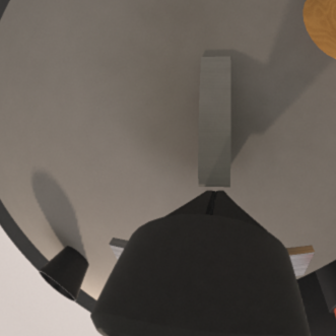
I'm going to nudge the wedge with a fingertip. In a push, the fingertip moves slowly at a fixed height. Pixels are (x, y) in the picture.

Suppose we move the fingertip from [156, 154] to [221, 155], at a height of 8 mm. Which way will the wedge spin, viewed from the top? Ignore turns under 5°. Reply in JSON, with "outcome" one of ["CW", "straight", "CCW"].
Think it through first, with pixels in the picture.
In the picture, it goes mostly right.
The center of mass is at [215, 132].
The push's line passes below the center of mass.
Pushing right, below the center of mass, turns it counterclockwise.
Answer: {"outcome": "CCW"}
